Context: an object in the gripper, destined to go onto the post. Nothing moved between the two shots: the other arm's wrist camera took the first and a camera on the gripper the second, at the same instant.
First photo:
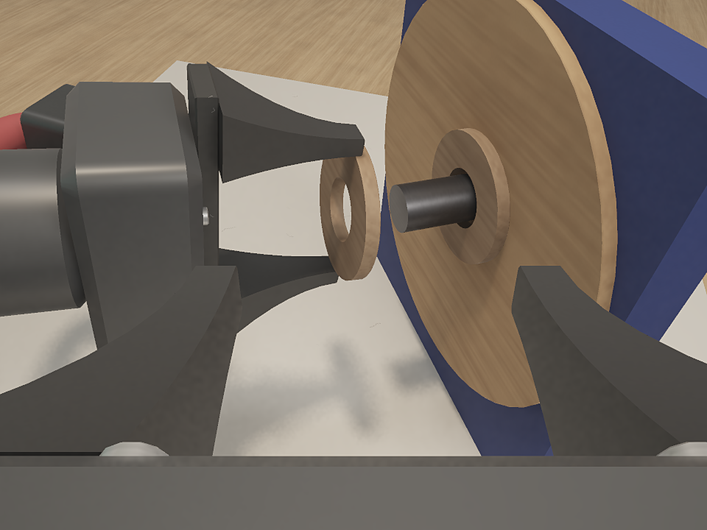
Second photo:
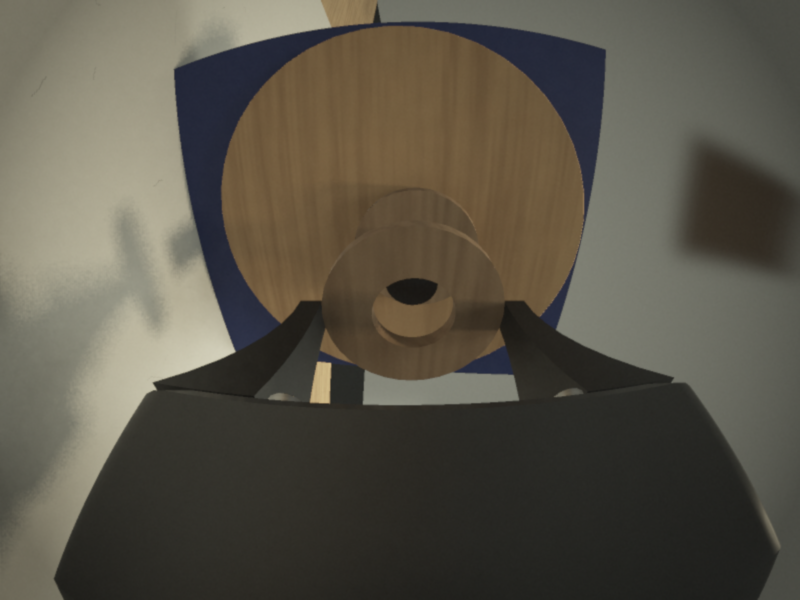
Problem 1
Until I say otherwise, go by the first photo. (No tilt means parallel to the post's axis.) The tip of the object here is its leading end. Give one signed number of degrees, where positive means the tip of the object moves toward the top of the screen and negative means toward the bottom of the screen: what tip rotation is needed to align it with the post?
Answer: 5

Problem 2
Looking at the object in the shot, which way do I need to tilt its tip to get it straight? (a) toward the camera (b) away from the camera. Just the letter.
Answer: a

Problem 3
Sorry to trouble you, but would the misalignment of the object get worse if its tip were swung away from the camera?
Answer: Yes

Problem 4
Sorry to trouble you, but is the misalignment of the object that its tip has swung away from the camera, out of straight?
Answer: Yes

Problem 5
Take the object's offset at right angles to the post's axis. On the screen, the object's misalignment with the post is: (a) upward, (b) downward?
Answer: (a) upward

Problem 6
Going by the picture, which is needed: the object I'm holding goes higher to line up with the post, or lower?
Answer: lower
